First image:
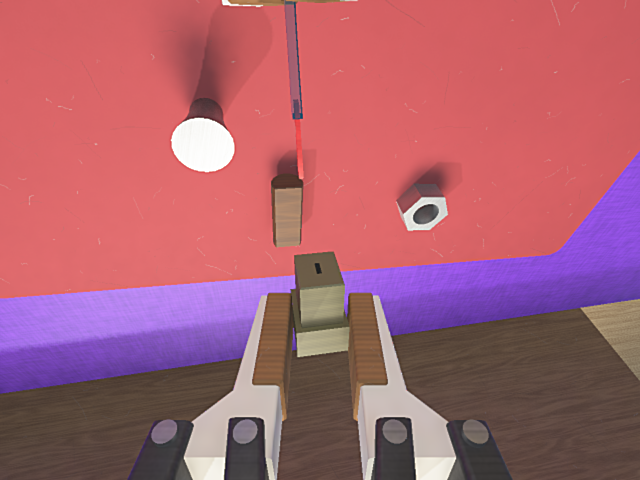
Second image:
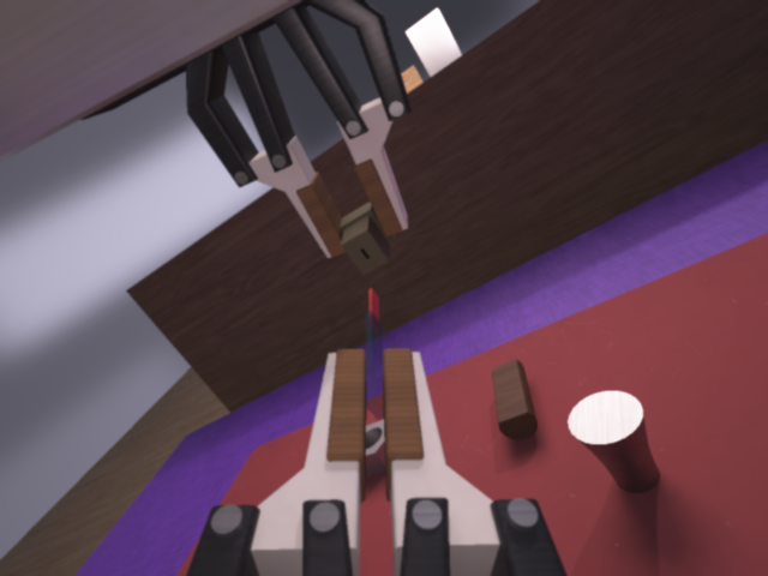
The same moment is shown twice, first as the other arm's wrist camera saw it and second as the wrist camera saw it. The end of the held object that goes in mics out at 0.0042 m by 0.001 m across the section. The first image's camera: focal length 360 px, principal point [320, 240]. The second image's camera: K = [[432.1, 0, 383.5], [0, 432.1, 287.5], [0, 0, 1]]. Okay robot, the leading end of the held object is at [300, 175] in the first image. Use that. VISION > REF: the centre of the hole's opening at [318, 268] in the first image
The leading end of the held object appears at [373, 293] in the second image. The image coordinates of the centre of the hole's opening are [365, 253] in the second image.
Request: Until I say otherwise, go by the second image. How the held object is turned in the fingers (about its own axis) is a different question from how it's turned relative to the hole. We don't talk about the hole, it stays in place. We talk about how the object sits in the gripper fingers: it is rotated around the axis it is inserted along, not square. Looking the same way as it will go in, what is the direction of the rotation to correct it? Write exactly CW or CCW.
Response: CW
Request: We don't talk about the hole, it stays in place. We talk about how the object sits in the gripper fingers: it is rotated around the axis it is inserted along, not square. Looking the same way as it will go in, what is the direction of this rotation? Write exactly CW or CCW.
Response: CCW
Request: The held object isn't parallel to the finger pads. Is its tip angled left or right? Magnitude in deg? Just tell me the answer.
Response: 0°
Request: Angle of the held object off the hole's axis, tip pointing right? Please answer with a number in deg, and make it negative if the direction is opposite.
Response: -3
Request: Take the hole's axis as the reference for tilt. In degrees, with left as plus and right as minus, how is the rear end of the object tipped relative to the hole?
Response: -3°
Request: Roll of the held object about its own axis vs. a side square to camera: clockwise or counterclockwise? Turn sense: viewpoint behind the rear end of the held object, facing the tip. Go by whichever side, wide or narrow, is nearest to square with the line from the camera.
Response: counterclockwise
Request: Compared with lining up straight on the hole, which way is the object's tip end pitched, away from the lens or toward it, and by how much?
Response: Toward the lens, 2°
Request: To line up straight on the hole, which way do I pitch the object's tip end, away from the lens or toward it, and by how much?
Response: Away from the lens, 2°
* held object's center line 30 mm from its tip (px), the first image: [291, 23]
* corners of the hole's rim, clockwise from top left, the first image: [314, 263], [319, 262], [322, 273], [316, 274]
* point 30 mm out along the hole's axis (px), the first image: [317, 161]
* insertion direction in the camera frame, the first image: [0.00, 0.83, 0.56]
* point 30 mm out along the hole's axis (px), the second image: [358, 299]
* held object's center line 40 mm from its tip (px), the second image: [374, 390]
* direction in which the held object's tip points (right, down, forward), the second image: [-0.03, -0.56, 0.83]
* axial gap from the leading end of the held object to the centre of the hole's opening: 26 mm
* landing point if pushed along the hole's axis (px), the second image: [377, 254]
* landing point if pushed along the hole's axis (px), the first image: [303, 263]
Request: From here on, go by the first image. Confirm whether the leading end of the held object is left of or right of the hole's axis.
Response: left
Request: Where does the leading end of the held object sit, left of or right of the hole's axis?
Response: left
